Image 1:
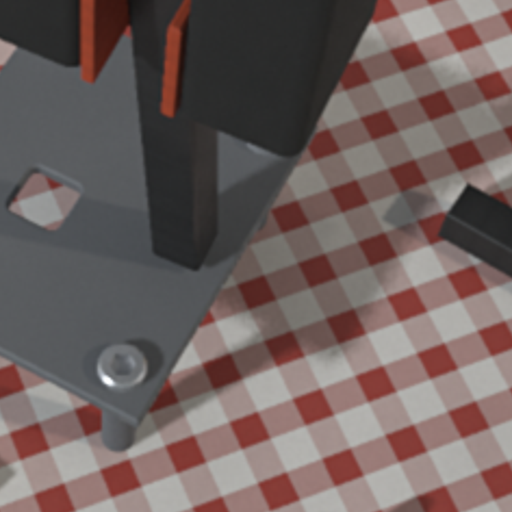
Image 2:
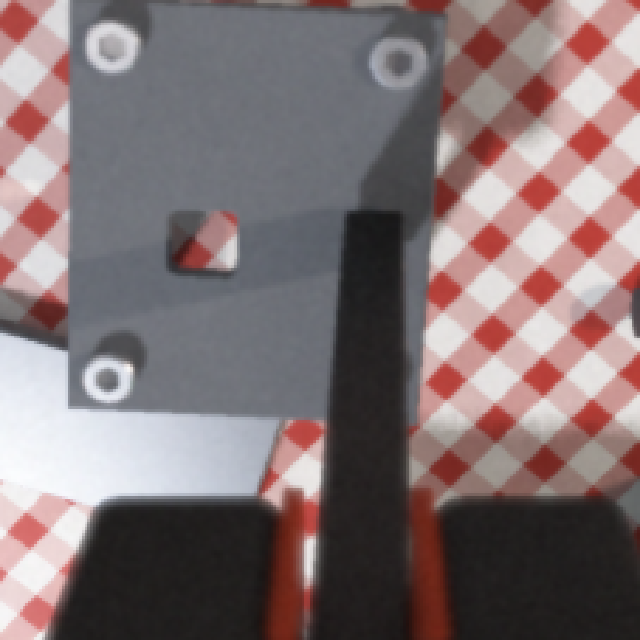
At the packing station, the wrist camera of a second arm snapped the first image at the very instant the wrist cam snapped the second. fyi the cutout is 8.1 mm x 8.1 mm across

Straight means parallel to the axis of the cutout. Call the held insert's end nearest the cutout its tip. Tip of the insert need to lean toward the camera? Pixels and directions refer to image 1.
Yes
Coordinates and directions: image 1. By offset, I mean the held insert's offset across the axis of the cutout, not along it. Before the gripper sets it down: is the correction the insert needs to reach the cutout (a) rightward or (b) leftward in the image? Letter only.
b
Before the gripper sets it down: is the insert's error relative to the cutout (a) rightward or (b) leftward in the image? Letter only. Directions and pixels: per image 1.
a
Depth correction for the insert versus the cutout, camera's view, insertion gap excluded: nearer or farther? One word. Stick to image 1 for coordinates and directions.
farther
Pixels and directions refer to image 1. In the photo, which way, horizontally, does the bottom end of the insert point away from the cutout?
Right
